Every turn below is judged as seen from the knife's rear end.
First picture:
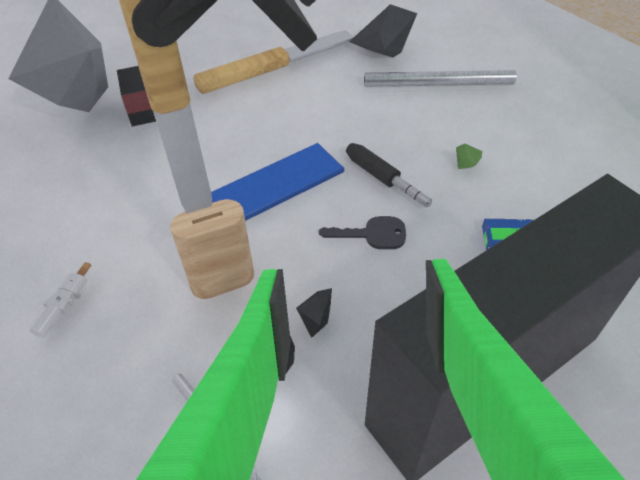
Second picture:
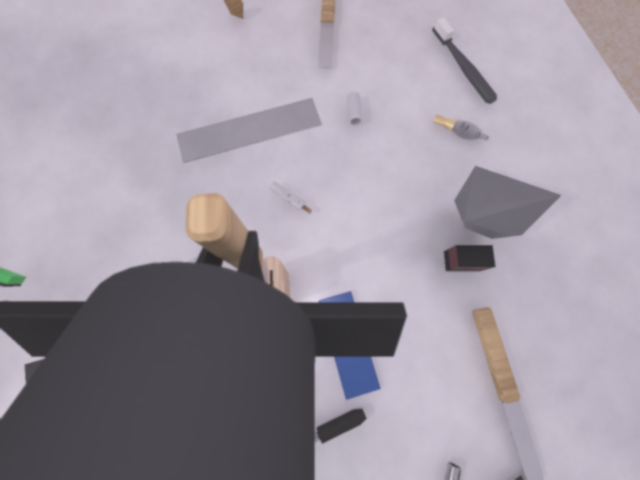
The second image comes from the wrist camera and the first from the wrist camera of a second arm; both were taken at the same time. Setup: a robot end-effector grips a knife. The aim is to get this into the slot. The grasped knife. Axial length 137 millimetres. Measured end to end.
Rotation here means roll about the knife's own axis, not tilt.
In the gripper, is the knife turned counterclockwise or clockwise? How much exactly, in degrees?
4° counterclockwise
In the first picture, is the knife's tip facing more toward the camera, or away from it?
Away
